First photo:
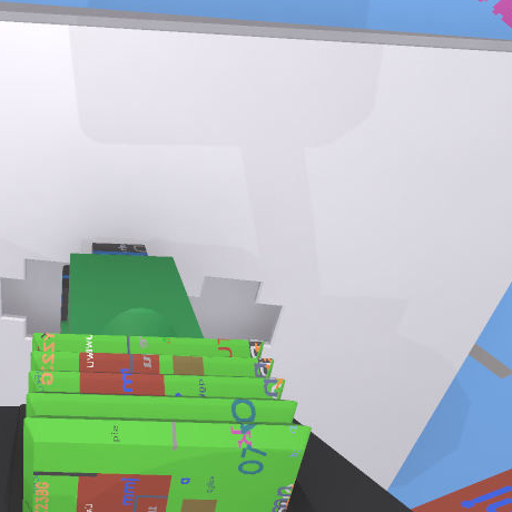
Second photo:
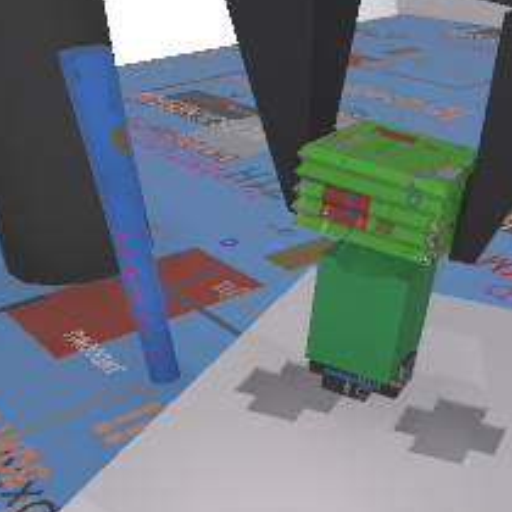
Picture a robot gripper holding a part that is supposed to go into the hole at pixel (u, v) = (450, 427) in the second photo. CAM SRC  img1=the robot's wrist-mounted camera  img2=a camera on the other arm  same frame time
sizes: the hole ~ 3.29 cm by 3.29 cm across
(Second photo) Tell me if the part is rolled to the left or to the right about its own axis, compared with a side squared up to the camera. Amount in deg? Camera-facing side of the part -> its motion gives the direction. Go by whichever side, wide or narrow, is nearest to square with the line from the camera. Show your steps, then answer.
Across its tip, its midline runs from (318, 362) to (401, 390)
Square to the camera, that would run from (315, 367) to (403, 384)
So it's rolled about 16° to the left
Answer: Left, 16°

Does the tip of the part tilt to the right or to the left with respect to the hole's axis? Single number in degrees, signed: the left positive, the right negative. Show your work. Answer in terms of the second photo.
Tip at (359, 376)
50 mm back along its center line: (386, 233)
If it were straight, that would be at (364, 234)
The difference has a component of 21.2 px to the right
At about 3.33 px/mm, that's 21.2 / 3.33 = 6.4 mm
Its back end leans asin(6.4 / 50) = 7° that way, so its tip points to the left
Answer: 7

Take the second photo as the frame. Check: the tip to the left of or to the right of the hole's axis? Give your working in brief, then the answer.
Tip at (359, 376), hole at (450, 427)
Gap along the axis ≈ 3.0 mm
Pushed straight in, it lands at (359, 383)
Its miss has a component of 93.2 px to the left
Scale that way ≈ 3.05 px/mm
Offset = 93.2 / 3.05 = 30.6 mm
Answer: Left

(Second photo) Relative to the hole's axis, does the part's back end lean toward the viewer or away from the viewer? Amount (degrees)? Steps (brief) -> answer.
Tip at (359, 376)
50 mm back along its center line: (386, 233)
If it were straight, that would be at (364, 234)
The difference has a component of 4.7 px away from the viewer
At about 1.36 px/mm, that's 4.7 / 1.36 = 3.5 mm
Its back end leans asin(3.5 / 50) = 4° that way, so its tip points toward the viewer
Answer: Away, 4°

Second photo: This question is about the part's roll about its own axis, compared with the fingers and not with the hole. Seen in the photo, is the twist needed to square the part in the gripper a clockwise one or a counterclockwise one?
It's a counterclockwise twist.

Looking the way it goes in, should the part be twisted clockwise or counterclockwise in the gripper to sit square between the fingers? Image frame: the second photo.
It should be twisted counterclockwise in the gripper.

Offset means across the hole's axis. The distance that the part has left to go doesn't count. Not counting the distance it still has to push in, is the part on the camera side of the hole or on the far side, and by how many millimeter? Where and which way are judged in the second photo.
On the far side, 21.5 mm.

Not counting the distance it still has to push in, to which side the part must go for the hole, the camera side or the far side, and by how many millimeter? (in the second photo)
To the camera side, 21.5 mm.
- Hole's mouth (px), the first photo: (223, 321)
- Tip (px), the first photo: (113, 287)
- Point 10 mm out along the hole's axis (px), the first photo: (228, 345)
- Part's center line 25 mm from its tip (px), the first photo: (122, 342)
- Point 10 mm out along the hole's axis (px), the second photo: (453, 401)
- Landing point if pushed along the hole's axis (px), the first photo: (114, 281)

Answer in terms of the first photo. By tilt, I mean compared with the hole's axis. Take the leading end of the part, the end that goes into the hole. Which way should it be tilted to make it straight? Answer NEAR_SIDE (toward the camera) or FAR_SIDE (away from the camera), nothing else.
NEAR_SIDE

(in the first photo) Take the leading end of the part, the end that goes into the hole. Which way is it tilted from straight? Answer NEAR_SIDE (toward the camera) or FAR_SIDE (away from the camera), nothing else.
FAR_SIDE
